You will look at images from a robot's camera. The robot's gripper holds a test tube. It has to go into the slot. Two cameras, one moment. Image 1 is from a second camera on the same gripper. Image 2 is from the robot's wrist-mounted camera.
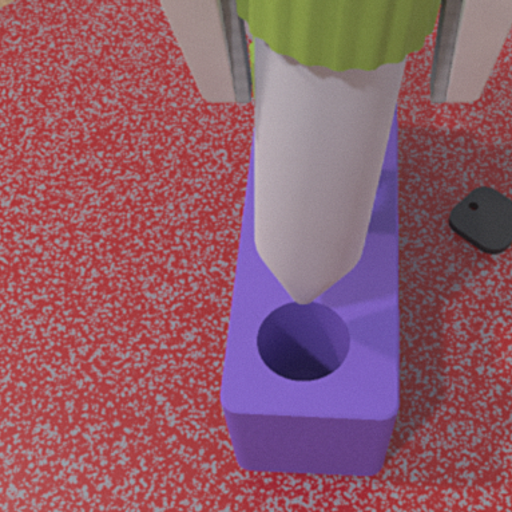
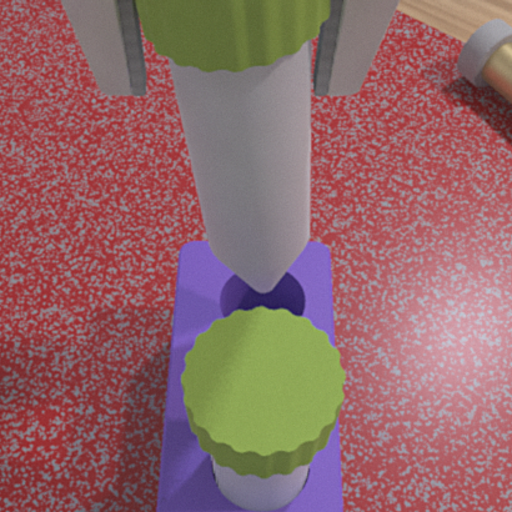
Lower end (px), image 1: (303, 294)
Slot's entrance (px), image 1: (303, 340)
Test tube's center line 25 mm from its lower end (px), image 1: (310, 227)
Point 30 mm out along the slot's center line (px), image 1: (302, 271)
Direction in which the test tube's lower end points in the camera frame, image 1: [-0.11, 0.45, 0.89]
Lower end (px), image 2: (263, 283)
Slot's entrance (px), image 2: (262, 300)
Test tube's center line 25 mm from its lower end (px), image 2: (257, 220)
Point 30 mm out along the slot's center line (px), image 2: (263, 233)
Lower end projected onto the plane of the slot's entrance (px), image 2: (262, 313)
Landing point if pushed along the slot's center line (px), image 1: (303, 326)
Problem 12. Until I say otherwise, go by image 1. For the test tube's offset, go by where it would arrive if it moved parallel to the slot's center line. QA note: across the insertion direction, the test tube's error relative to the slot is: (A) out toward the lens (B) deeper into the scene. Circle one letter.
B
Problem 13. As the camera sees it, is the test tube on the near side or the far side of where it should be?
the far side
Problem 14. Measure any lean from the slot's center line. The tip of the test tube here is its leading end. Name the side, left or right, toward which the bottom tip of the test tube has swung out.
left
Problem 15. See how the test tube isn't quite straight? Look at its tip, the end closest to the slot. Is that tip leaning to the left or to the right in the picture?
Left
